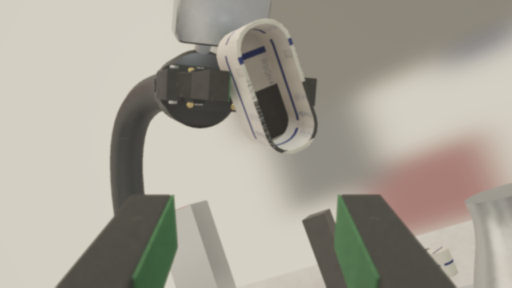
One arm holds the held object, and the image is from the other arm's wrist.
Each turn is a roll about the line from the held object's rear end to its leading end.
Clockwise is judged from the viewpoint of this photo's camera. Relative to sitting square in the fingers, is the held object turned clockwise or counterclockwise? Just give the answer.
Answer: Counterclockwise
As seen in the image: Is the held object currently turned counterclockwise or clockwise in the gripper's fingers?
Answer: Counterclockwise
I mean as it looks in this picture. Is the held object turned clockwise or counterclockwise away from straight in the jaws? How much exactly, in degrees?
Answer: Counterclockwise, 25°
